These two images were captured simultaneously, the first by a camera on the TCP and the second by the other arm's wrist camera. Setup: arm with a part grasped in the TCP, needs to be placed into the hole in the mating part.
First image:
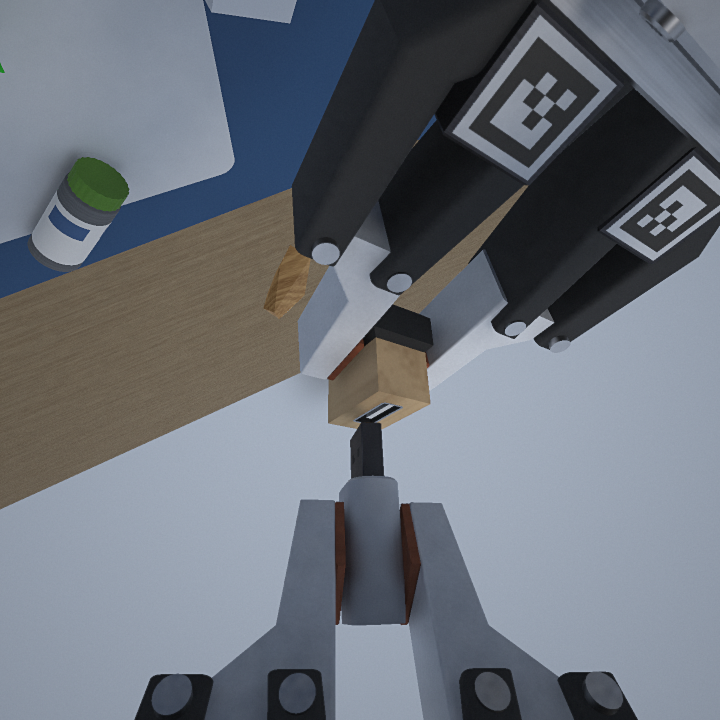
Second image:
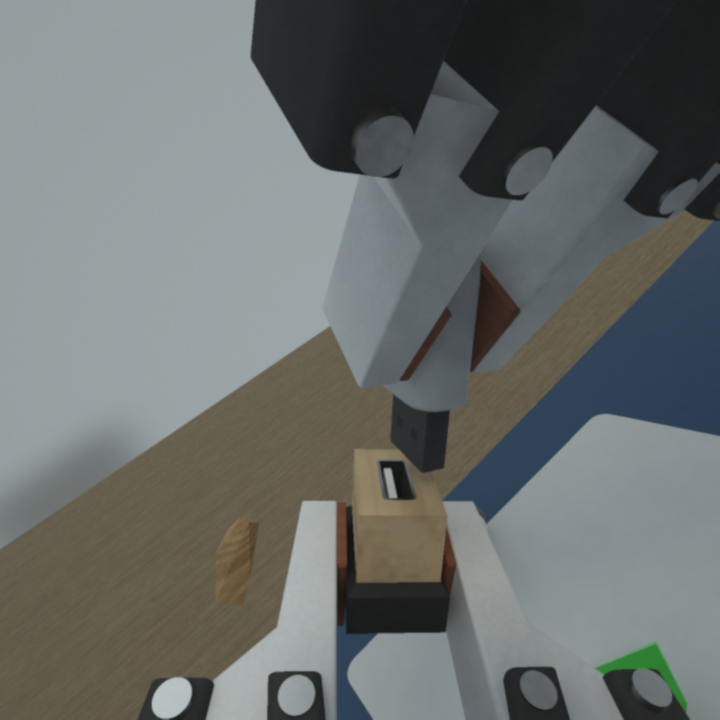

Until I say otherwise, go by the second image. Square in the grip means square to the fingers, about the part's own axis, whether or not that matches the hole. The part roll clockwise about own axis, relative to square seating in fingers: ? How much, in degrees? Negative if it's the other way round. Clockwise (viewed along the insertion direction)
7
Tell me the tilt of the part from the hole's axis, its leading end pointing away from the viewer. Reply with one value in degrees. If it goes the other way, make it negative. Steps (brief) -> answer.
If it were straight, the part would be seen about 61° from end-on
It's seen about 61° from end-on
Its tail end leans 61 - 61 = 0°
=> 0
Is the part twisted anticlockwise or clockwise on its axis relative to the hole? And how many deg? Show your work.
Across its leading end, its midline runs from (404, 456) to (426, 452)
Matched to the hole, that would run from (403, 454) to (428, 454)
So it's rolled about 20° anticlockwise
=> anticlockwise, 20°
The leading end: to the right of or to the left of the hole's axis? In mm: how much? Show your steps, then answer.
Leading end at (415, 454), hole at (395, 478)
Gap along the axis ≈ 4.7 mm
Pushed straight in, it lands at (413, 477)
Its miss has a component of 18.4 px to the right
Scale that way ≈ 5.57 px/mm
Offset = 18.4 / 5.57 = 3.3 mm
=> right, 3.3 mm
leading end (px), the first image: (365, 431)
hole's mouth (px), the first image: (377, 414)
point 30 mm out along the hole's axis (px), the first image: (383, 554)
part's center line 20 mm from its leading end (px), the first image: (368, 525)
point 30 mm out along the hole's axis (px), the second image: (406, 315)
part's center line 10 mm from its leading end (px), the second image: (419, 402)
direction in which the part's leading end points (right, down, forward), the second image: [-0.03, 0.95, 0.30]
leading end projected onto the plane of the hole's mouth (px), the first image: (364, 411)
